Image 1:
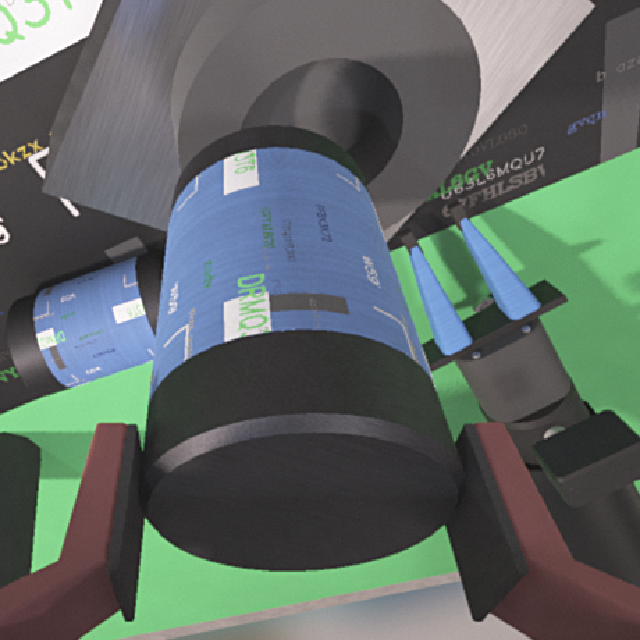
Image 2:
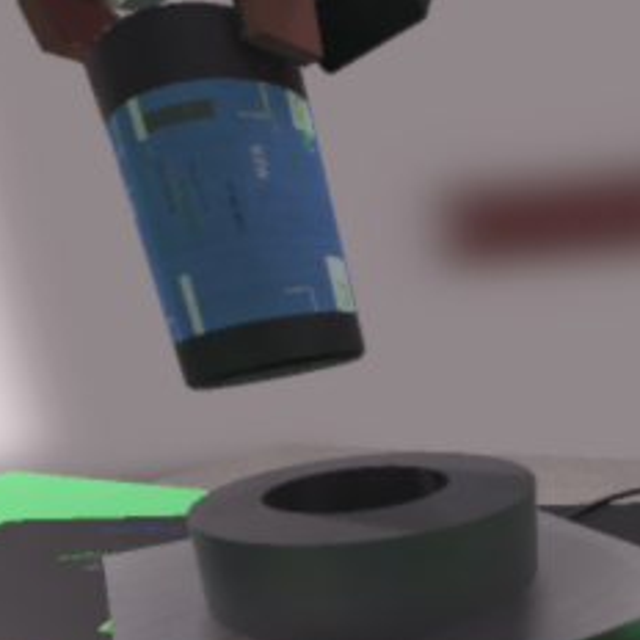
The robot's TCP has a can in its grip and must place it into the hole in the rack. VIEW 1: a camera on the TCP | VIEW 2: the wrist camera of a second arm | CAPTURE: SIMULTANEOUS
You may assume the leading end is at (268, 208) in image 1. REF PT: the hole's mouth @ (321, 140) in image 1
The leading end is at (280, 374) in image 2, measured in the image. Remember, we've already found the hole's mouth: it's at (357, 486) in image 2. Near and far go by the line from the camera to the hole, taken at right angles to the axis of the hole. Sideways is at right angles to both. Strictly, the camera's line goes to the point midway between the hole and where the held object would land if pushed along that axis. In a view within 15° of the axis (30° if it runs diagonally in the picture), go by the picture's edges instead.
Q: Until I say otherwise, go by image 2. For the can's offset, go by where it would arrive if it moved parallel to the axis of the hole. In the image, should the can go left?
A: No
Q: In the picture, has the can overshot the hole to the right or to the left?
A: It has overshot to the left.
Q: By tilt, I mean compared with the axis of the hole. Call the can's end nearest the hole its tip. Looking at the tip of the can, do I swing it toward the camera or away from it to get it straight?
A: Away
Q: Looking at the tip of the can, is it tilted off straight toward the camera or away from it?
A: Toward
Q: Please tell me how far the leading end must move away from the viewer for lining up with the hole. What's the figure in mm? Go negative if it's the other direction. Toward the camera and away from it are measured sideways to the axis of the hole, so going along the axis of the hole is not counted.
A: -20
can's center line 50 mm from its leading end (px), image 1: (281, 331)
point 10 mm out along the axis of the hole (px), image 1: (329, 154)
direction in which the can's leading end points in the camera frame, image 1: [0.00, -0.64, 0.76]
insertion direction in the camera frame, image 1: [-0.16, -0.64, 0.75]
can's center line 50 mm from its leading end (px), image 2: (237, 215)
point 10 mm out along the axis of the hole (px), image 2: (353, 457)
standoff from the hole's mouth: 37 mm
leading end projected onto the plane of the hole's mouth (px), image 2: (297, 480)
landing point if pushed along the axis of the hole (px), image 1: (246, 146)
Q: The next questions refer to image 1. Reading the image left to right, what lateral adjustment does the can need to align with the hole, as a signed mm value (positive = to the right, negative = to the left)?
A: +25 mm
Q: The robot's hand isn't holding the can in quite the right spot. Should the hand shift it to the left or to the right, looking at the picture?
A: It should shift it to the right.
